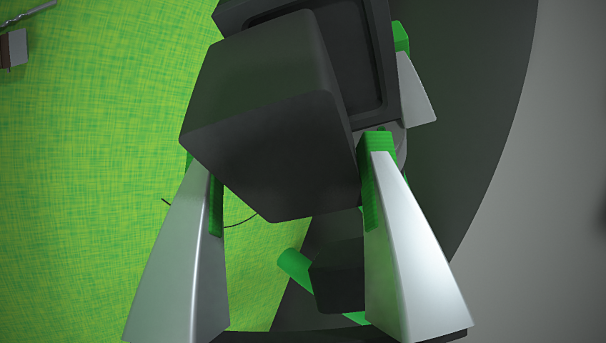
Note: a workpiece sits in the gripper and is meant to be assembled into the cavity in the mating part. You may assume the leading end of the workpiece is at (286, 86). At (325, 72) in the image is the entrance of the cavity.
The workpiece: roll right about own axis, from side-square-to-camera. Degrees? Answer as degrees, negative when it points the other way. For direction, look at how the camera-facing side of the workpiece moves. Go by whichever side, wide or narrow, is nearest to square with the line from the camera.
-19.7
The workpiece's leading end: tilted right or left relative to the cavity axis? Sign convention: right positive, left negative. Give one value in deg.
0.0
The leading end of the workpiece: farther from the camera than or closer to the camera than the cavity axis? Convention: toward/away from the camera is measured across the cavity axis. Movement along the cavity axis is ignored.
farther
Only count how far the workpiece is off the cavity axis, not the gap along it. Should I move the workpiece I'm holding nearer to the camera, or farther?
I should move it nearer.
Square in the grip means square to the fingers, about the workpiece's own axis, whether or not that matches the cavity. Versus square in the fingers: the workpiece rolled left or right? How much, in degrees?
left, 19.7°
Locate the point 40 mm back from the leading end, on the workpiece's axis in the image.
(289, 176)
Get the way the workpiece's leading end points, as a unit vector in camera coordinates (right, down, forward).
[-0.07, -0.82, 0.57]
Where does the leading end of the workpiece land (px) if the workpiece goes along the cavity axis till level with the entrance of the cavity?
(286, 81)
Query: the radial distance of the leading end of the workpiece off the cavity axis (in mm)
15.5 mm
